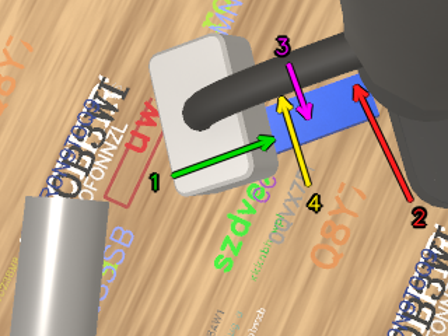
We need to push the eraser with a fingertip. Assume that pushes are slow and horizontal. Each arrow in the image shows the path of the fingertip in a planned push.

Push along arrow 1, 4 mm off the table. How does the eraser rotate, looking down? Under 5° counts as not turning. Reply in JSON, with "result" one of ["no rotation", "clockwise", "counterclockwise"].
{"result": "no rotation"}
